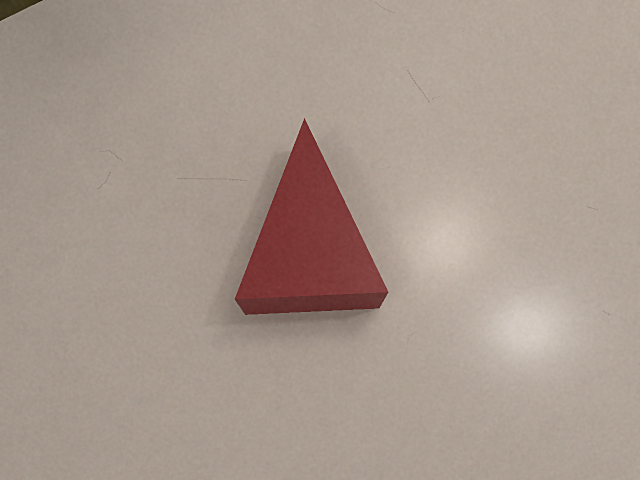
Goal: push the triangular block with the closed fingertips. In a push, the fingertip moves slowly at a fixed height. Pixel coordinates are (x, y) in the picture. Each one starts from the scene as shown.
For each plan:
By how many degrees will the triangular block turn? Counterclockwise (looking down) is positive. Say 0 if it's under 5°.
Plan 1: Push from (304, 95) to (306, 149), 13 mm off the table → 0
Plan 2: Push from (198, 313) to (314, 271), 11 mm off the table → 31
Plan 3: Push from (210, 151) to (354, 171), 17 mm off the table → -38
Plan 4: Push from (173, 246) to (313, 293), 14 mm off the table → 38
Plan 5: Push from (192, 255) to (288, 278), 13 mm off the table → 22
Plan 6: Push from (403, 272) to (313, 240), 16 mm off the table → -25
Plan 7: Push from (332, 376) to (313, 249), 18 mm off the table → 0
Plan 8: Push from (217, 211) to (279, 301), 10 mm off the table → 25
